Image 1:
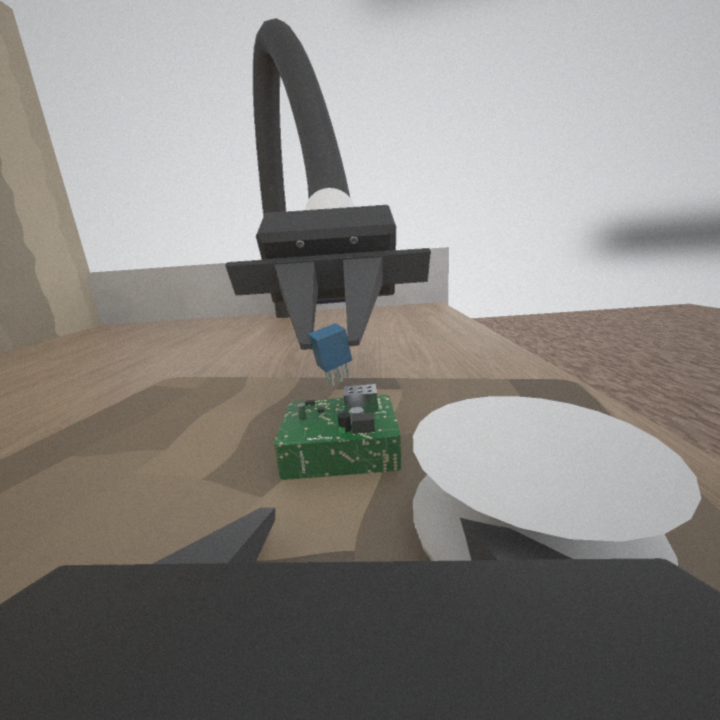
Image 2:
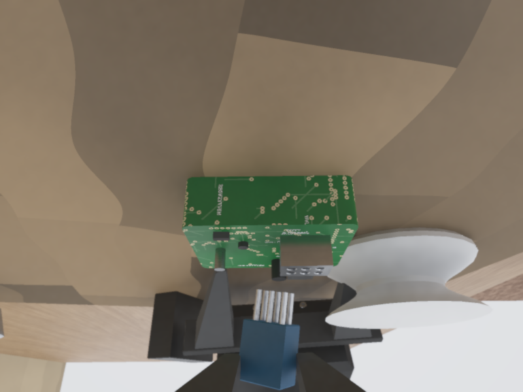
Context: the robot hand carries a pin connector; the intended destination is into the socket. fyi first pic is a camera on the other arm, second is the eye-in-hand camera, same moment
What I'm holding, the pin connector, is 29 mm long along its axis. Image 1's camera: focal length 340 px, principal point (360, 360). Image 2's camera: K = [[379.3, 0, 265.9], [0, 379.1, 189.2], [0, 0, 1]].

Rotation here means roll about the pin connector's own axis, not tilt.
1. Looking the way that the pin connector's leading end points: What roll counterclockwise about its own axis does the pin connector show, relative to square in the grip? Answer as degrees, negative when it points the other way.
+28

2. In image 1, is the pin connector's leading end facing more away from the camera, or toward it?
away

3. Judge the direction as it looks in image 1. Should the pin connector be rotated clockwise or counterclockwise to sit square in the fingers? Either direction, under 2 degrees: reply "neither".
clockwise

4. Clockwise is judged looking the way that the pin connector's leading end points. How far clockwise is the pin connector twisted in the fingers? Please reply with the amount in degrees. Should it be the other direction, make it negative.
-28

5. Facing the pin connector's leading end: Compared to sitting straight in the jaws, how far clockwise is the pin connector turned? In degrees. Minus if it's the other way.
+28
